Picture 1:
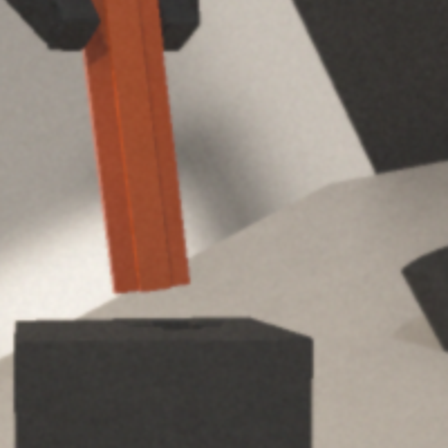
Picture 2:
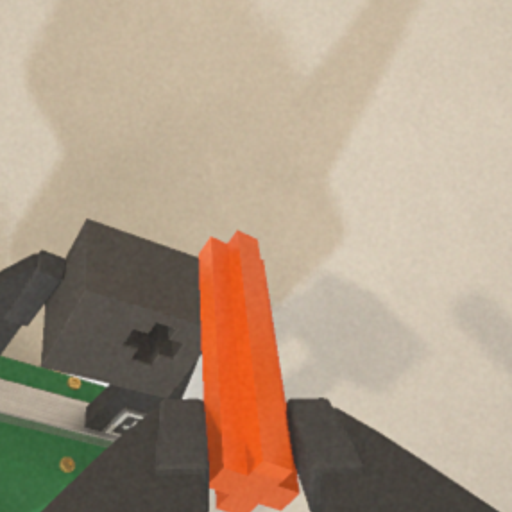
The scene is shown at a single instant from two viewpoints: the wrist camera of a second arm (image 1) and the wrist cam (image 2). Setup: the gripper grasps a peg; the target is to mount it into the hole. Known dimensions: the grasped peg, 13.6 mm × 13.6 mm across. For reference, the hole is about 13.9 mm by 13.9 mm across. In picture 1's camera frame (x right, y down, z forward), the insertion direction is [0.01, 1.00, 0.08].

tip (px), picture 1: [151, 288]
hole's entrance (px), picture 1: [177, 324]
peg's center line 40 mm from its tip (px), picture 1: [123, 64]
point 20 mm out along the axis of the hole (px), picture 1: [178, 180]
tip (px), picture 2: [231, 256]
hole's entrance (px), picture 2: [154, 345]
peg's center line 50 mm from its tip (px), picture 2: [248, 440]
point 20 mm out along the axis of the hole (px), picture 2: [160, 409]
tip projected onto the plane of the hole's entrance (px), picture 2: [229, 247]
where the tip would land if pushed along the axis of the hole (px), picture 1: [151, 306]
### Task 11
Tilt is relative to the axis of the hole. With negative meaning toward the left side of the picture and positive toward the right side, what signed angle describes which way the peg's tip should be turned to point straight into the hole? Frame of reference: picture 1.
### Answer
-7°
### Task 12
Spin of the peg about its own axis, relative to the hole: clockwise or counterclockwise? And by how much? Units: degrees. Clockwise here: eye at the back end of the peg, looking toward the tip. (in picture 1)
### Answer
0 degrees
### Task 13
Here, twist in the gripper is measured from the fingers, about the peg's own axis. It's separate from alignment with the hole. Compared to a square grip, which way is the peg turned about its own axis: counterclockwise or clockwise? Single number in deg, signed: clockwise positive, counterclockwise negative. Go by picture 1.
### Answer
29
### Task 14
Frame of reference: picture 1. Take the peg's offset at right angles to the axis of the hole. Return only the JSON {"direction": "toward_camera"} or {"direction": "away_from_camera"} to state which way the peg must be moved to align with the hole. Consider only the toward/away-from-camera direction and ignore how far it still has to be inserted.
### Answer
{"direction": "toward_camera"}
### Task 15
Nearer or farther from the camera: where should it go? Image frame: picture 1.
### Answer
nearer
